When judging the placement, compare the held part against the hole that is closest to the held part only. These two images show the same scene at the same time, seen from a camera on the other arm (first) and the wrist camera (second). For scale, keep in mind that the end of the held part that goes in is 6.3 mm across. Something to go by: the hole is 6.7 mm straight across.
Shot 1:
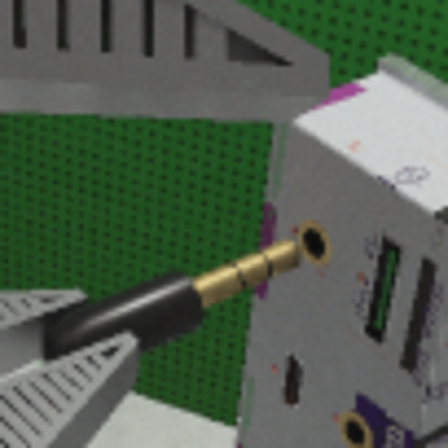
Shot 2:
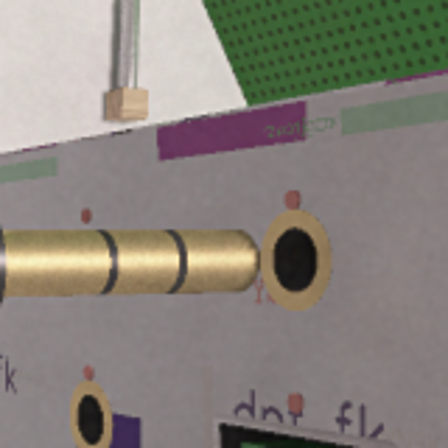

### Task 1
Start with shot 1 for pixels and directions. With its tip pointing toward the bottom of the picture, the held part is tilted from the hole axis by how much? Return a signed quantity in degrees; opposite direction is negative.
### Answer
0
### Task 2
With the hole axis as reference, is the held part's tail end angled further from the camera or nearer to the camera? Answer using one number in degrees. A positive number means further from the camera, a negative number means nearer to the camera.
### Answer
0
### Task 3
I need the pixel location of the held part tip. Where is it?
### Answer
(294, 252)
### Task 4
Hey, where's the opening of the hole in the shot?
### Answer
(314, 243)
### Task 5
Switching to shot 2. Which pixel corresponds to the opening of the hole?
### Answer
(295, 260)
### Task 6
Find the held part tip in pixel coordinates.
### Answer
(246, 260)
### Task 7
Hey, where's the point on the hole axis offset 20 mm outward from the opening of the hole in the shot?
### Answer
(122, 262)
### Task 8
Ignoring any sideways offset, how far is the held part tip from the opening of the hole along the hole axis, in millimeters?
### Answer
5.8 mm
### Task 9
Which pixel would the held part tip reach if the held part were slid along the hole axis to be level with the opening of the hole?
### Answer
(294, 260)
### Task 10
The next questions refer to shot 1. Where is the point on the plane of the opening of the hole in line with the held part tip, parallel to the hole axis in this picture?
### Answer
(314, 243)
